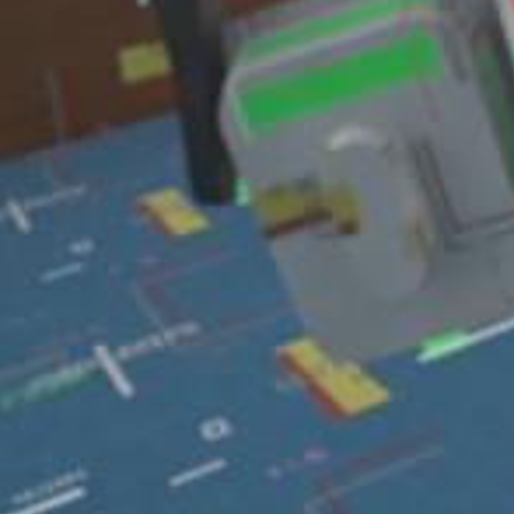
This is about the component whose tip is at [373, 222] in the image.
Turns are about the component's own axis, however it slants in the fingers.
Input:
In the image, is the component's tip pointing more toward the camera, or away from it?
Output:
toward
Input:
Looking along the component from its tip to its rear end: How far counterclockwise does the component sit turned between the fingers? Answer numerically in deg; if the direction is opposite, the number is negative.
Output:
15.0
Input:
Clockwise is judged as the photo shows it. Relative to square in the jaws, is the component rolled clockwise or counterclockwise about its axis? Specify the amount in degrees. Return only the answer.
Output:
15.0° counterclockwise
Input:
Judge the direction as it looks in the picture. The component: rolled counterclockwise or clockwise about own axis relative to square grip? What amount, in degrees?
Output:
15.0° counterclockwise
